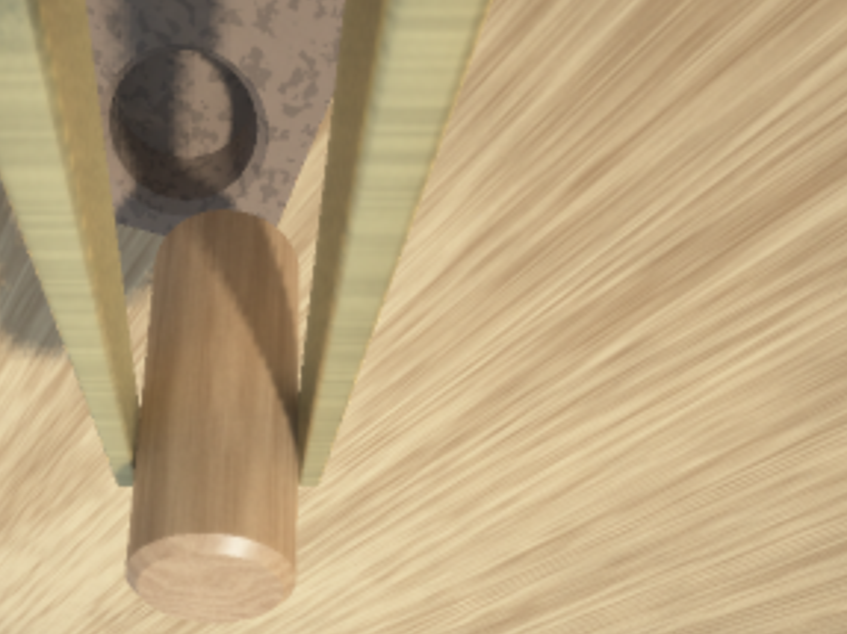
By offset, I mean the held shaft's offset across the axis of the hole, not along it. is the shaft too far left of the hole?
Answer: no

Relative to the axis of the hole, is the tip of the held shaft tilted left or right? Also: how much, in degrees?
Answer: right, 2.4°

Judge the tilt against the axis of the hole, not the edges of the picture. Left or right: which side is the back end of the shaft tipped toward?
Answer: Left

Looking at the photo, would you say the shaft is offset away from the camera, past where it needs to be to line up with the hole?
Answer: Yes

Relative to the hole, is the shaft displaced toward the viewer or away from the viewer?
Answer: Away from the viewer

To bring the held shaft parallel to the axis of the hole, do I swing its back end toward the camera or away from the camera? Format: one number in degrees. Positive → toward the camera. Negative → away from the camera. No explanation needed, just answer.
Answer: -0.9

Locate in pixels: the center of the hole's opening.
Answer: (183, 139)

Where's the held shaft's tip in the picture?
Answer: (227, 269)

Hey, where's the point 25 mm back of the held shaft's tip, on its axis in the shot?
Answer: (221, 374)

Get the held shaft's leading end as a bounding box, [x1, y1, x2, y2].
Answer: [165, 212, 288, 318]

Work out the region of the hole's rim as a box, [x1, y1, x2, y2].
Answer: [108, 57, 257, 207]

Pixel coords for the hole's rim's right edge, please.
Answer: (257, 141)

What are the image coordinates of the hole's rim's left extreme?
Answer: (108, 136)

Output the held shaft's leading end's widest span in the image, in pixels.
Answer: 123 px

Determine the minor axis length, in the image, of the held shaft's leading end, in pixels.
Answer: 105 px

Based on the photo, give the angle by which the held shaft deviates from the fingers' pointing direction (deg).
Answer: 89.0°

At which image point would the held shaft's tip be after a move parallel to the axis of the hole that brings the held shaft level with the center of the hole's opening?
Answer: (226, 186)

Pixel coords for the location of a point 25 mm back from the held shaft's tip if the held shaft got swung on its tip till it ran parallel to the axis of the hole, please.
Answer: (227, 376)
